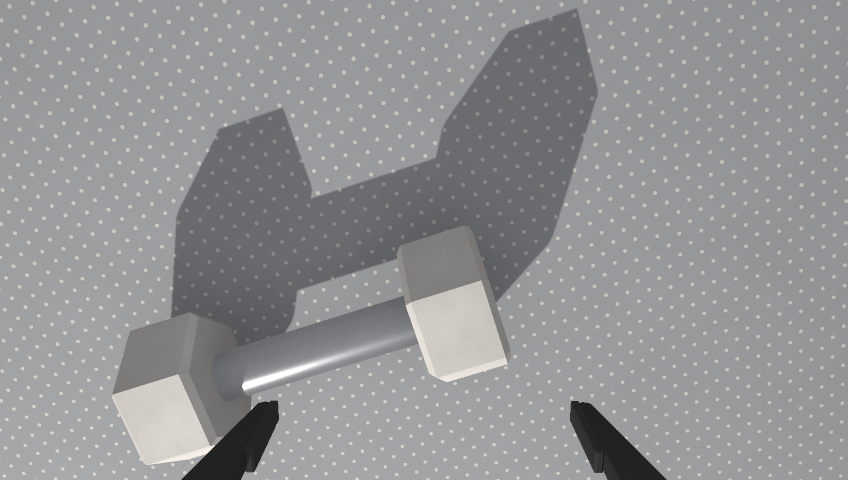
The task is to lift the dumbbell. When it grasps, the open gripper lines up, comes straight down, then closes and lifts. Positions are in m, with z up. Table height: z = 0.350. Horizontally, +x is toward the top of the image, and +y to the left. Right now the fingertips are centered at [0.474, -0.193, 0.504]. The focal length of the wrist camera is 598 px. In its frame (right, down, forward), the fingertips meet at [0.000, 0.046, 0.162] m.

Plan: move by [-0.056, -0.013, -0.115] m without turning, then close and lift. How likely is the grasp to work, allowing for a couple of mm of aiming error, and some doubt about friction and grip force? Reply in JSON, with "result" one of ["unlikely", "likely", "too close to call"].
{"result": "unlikely"}

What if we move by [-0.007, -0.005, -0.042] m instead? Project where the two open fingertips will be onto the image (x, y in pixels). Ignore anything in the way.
[322, 367] and [553, 367]

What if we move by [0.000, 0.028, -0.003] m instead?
[180, 403] and [465, 404]

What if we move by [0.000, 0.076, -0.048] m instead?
[96, 341] and [321, 341]
